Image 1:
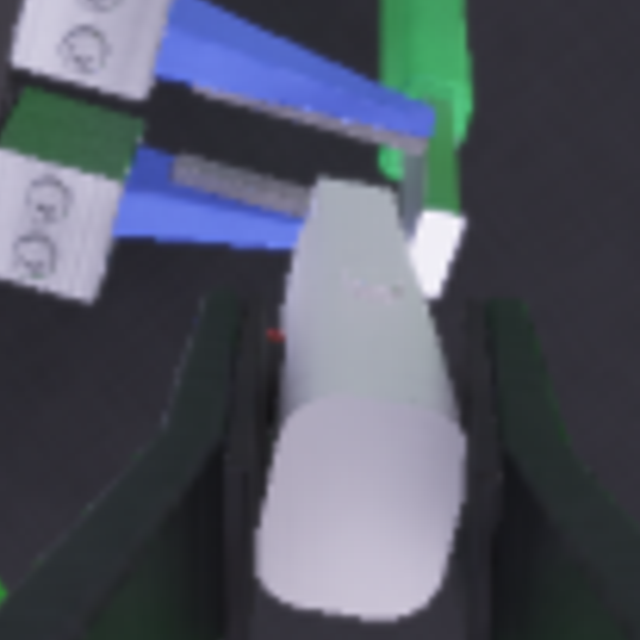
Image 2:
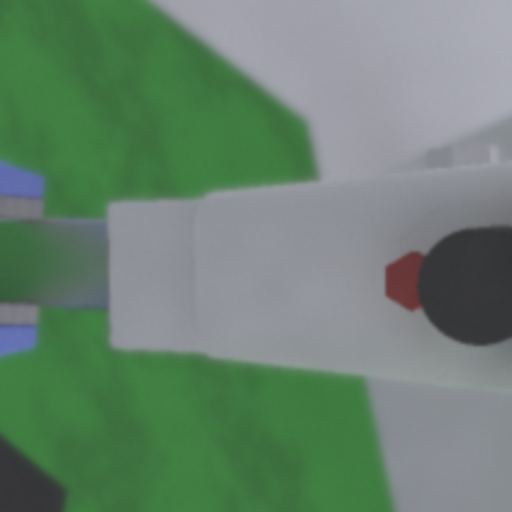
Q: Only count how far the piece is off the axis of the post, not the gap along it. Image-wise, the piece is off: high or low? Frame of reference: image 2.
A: Low
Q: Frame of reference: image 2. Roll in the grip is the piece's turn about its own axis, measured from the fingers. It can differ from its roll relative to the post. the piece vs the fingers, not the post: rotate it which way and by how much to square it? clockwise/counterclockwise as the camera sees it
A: counterclockwise, 10°
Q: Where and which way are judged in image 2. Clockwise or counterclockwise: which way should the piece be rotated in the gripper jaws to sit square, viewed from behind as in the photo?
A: Counterclockwise
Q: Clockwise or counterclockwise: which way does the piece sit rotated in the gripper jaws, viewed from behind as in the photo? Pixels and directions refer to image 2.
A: Clockwise
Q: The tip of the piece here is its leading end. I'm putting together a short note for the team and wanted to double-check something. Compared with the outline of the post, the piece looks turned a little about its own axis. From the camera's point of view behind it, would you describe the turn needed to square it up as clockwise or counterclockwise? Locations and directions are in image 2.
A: Clockwise
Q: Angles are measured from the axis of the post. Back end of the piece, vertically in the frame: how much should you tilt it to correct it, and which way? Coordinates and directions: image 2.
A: 2°, down
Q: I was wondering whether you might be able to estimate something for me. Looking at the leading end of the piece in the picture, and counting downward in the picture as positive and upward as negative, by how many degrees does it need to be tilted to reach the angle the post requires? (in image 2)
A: -2°
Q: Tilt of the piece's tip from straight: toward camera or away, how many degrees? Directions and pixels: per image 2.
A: Toward, 2°
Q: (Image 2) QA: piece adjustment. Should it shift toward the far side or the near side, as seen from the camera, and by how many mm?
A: Far side, 11 mm
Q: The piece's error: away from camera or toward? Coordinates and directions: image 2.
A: Toward the camera.
